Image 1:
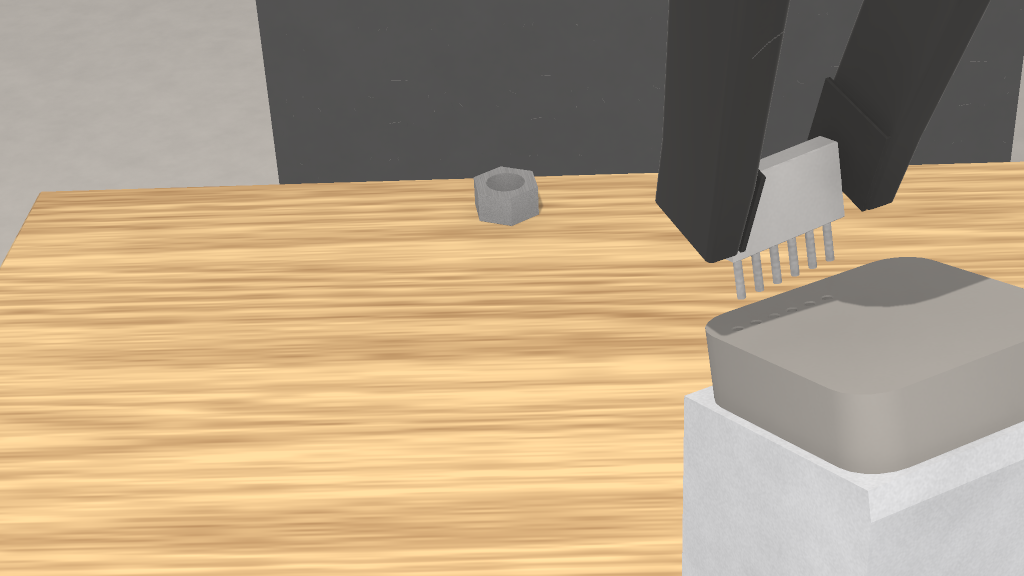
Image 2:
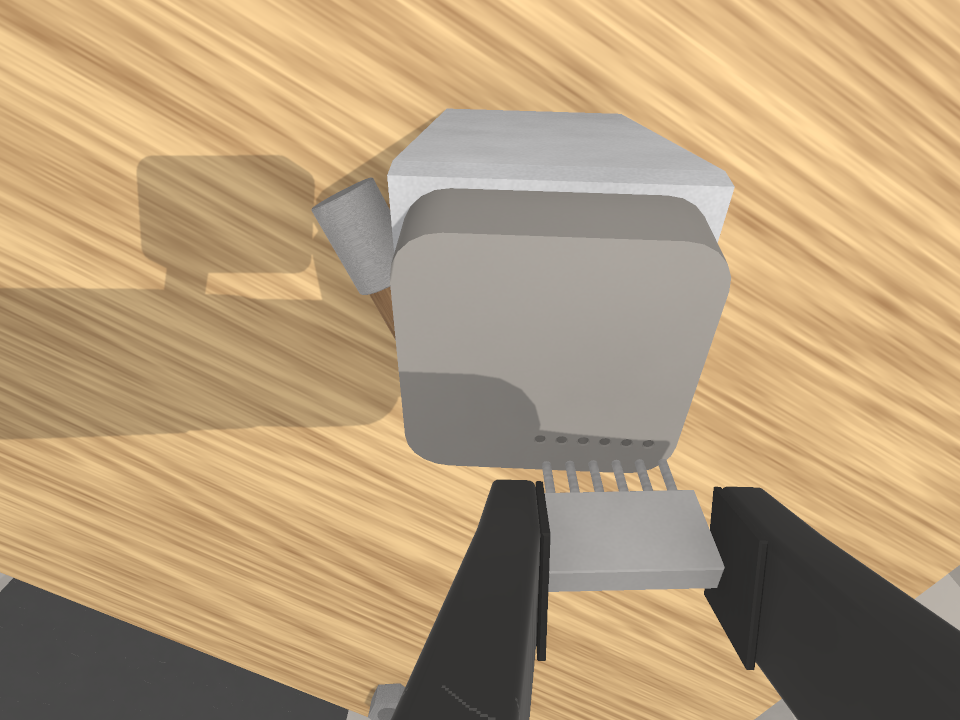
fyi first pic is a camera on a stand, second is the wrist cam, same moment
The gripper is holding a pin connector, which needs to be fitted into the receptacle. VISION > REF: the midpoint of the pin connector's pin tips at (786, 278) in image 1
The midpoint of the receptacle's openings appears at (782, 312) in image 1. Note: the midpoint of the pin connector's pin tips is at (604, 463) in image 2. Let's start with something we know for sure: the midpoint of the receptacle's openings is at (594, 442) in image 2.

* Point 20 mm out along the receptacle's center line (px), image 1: (773, 231)
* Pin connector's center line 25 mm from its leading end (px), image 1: (775, 178)
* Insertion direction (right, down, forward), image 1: [0.16, 0.93, 0.32]
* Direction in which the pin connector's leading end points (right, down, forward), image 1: [0.17, 0.89, 0.42]
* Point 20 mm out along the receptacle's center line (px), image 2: (603, 513)
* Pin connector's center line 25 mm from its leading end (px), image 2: (629, 560)
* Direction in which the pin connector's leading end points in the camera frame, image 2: [-0.02, -0.59, 0.81]
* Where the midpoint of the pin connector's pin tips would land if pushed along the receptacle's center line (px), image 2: (599, 430)
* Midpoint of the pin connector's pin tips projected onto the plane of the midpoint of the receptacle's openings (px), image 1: (790, 317)
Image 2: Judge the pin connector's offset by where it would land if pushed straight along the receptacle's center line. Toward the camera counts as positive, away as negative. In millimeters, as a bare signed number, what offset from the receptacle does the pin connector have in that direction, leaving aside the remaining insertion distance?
3.9
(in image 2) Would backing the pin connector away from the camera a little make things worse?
No
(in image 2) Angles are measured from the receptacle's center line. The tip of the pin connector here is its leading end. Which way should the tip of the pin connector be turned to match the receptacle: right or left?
Right
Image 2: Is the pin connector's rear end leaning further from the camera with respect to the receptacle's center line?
No
